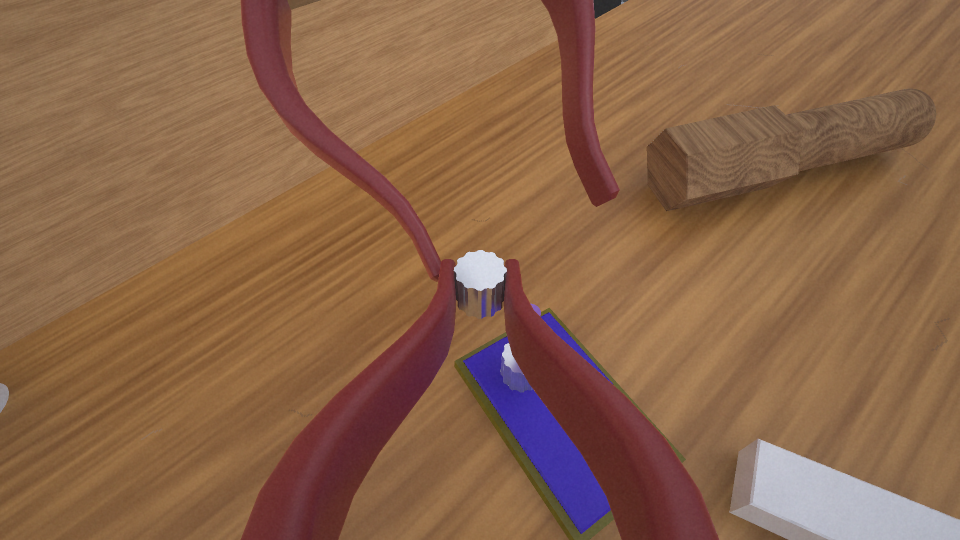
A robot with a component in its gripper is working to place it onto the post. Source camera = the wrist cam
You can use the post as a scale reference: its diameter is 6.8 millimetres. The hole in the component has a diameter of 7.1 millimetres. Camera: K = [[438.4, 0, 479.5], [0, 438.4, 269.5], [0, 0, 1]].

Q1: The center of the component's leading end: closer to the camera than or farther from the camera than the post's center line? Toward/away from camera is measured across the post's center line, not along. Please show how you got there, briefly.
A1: Leading end at (480,298), post at (530,312)
Gap along the axis ≈ 0.1 mm
Pushed straight on, it lands at (480,298)
Its miss has a component of 9.4 px farther from the camera
Scale that way ≈ 2.54 px/mm
Offset = 9.4 / 2.54 = 3.7 mm
=> farther

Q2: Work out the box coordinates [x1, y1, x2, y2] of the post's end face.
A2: [519, 303, 540, 321]

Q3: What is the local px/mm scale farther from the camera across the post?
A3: 2.6

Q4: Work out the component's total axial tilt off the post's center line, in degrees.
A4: 0 degrees
